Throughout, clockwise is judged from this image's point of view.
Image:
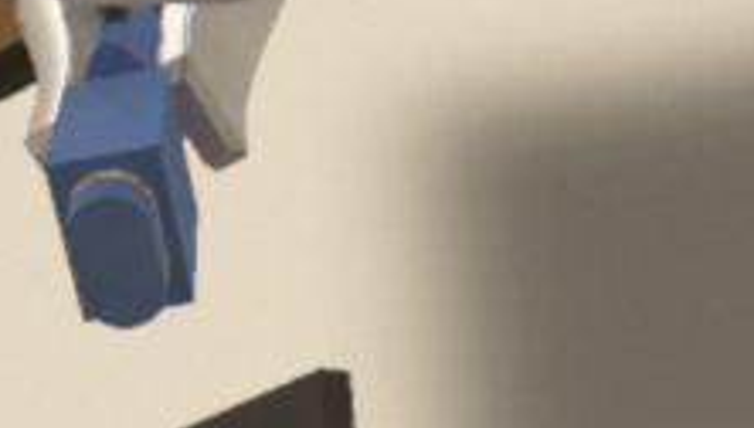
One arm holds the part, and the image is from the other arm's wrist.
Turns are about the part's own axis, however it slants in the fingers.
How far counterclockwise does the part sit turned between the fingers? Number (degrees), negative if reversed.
-19
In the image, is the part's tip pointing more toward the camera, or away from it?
Toward
